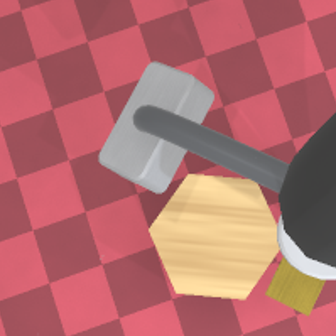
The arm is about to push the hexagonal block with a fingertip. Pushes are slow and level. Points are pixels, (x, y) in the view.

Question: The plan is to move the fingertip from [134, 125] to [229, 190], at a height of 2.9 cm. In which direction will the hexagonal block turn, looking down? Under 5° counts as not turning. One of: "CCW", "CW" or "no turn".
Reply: CW

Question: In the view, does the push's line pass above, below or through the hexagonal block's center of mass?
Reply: Above it

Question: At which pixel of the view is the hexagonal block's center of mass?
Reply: [218, 237]

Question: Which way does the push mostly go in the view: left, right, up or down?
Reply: right
